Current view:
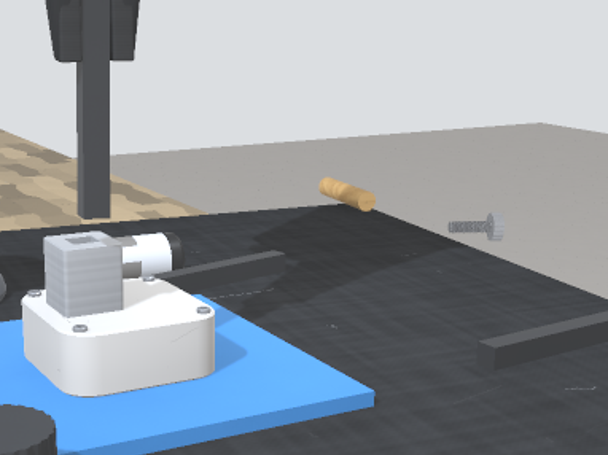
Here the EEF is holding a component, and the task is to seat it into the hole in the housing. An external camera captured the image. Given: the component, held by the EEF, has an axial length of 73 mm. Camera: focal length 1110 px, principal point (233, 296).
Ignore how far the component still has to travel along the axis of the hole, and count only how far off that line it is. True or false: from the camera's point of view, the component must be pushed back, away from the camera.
True
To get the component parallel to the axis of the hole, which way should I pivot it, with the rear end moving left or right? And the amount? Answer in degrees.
left, 1°
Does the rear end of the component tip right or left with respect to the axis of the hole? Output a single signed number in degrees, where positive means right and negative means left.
1
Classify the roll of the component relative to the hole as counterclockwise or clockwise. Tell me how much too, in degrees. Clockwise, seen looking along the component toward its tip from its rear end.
Hard to tell from this view: somewhere between 30° clockwise and 2° clockwise. A closer look or another angle would help.
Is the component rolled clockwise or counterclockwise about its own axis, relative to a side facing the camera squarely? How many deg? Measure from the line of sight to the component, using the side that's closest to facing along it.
Can't tell exactly from this view: probably between 7° clockwise and 21° counterclockwise. A closer look or another angle would help.
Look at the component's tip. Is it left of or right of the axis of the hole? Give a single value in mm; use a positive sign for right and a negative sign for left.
3.8
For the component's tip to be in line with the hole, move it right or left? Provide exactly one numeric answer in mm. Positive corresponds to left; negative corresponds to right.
3.8
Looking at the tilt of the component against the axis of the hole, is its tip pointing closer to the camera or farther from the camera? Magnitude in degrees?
closer, 2°
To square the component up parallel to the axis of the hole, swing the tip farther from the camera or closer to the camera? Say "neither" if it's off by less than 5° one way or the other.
neither
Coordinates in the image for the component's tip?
(93, 216)
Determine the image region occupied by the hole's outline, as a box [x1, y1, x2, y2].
[63, 235, 101, 244]
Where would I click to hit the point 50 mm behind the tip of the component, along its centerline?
(92, 50)
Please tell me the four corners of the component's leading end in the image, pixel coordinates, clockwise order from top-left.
(77, 215), (103, 214), (110, 218), (83, 219)
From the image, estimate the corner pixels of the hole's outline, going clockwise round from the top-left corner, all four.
(63, 238), (90, 235), (101, 241), (73, 244)
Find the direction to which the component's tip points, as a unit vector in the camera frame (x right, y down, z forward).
[-0.02, 0.97, 0.23]
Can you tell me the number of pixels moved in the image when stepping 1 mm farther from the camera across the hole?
0.7
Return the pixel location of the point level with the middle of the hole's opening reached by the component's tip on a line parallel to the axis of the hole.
(94, 248)
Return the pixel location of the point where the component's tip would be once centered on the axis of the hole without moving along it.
(81, 209)
